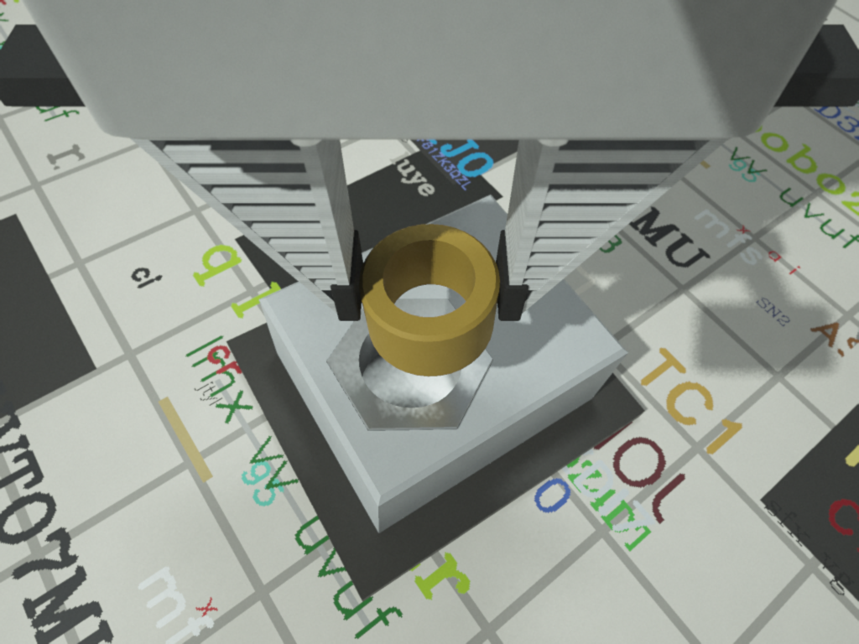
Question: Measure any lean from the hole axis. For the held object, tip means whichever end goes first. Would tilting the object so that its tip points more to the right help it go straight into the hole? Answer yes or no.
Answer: no
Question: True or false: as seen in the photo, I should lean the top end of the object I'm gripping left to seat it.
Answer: False
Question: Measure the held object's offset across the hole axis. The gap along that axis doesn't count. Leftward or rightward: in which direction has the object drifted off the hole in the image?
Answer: Rightward
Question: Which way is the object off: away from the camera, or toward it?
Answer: toward
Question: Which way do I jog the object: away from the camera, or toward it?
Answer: away
